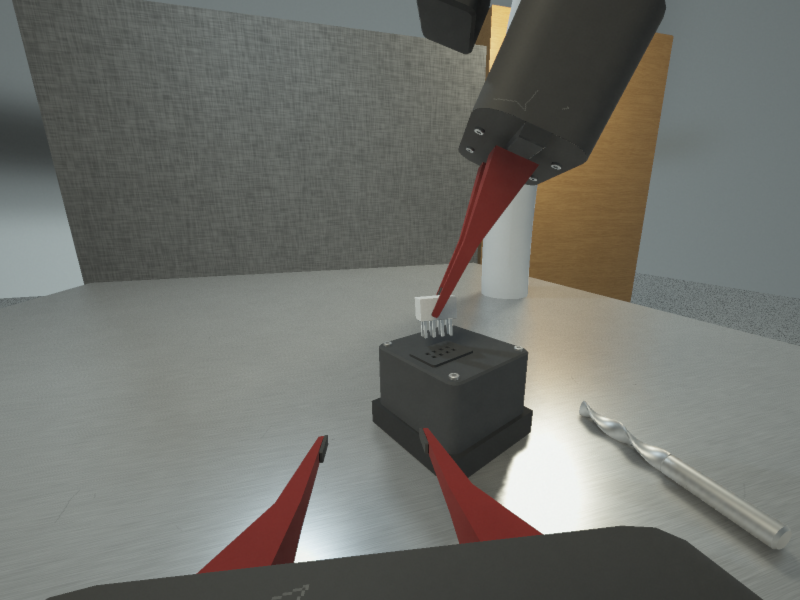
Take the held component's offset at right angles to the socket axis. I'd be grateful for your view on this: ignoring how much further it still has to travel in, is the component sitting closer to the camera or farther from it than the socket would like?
farther
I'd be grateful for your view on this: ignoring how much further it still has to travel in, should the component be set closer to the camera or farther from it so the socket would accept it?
closer
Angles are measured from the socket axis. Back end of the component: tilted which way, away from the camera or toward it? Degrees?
Away from the camera, 7°
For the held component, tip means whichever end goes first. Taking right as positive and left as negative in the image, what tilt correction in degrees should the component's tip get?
-4°
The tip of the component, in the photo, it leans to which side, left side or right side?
right
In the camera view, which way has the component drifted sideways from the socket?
To the left
